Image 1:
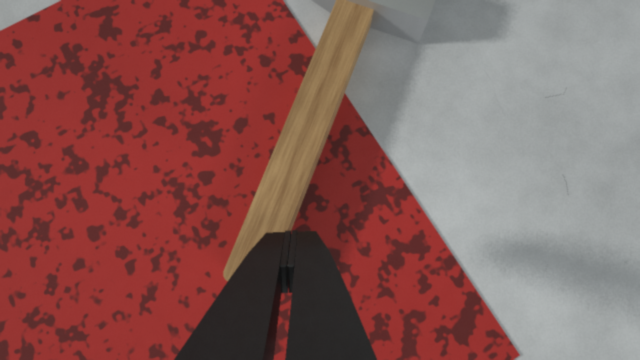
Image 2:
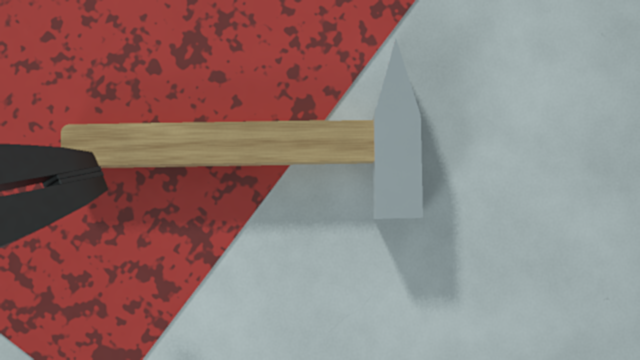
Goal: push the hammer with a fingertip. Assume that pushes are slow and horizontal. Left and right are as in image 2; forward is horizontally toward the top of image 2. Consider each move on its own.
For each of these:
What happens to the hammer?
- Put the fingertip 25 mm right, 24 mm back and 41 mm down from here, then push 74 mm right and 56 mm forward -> It slides, and turns clockwise by about 40° (seen from above).
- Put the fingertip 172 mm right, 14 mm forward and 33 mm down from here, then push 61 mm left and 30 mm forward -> It slides, and turns counterclockwise by about 35° (seen from above).
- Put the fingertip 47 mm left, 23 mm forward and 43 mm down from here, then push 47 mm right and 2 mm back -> It slides along with almost no turn.
